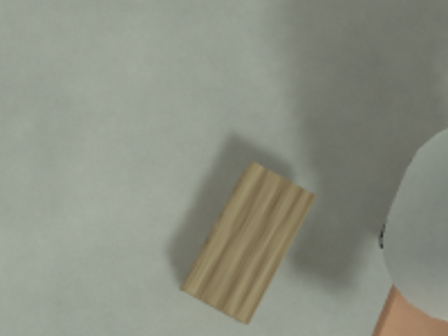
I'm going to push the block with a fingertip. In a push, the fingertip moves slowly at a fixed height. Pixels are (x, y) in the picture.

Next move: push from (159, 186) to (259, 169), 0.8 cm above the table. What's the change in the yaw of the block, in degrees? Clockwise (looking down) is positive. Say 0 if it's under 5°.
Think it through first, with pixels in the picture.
In the picture, it goes mostly right.
The center of mass is at (244, 244).
The push's line passes above the center of mass.
Pushing right, above the center of mass, turns it clockwise.
Answer: 26
